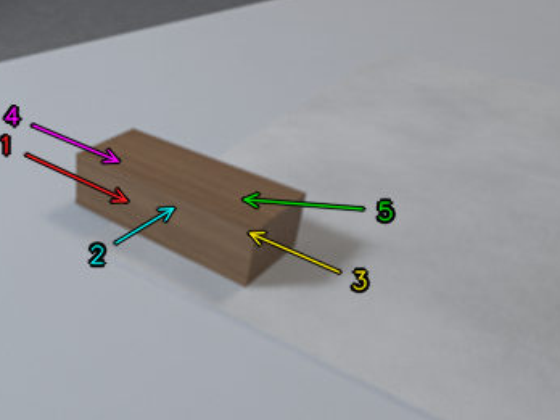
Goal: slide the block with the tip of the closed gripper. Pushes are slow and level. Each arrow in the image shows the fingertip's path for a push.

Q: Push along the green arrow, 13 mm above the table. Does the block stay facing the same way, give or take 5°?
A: No
